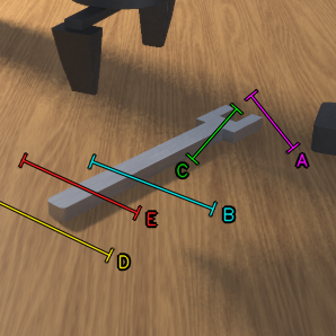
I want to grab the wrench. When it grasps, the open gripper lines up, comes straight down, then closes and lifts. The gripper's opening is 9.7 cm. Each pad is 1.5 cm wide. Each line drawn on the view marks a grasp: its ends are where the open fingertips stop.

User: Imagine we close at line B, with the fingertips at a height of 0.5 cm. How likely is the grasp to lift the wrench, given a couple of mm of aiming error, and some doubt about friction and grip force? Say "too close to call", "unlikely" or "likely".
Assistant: likely
